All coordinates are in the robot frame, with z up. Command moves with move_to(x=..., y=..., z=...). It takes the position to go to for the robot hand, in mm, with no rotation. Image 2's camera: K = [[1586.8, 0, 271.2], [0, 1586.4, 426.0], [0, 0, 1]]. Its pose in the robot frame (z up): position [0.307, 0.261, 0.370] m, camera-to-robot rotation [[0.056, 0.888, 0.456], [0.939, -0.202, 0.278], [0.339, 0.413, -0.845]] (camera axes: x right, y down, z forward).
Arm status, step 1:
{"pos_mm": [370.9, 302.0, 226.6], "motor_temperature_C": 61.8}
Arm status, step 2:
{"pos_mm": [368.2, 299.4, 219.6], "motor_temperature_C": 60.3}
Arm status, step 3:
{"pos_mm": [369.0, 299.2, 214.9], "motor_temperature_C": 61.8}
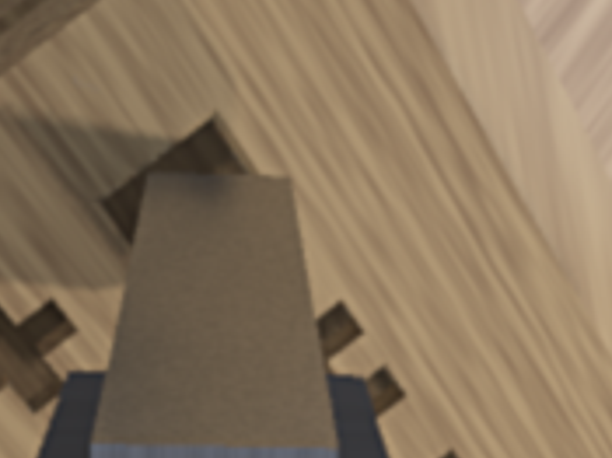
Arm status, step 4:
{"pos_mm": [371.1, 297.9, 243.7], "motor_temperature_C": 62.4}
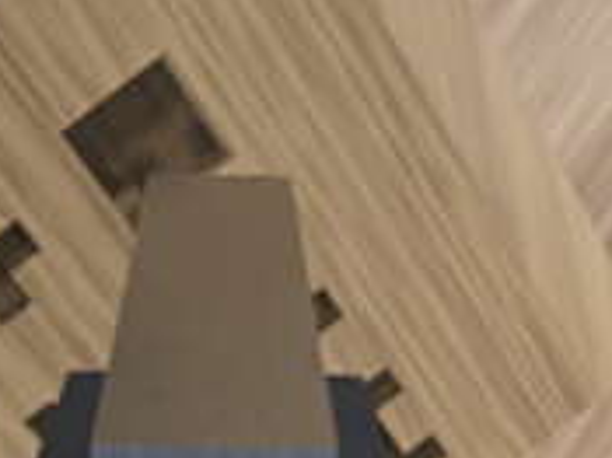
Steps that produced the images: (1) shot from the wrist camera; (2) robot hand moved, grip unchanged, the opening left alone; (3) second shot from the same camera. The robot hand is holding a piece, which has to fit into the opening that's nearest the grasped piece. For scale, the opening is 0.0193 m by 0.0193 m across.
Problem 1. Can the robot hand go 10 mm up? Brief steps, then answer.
Now at [371.1, 297.9, 243.7]
Move by [0.0, 0.0, 10.0]
x: 371.1 + 0.0 = 371.1
y: 297.9 + 0.0 = 297.9
z: 243.7 + 10.0 = 253.7
Answer: move_to(x=371.1, y=297.9, z=253.7)

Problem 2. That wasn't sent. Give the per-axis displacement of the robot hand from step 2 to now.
[2.9, -1.5, 24.1]
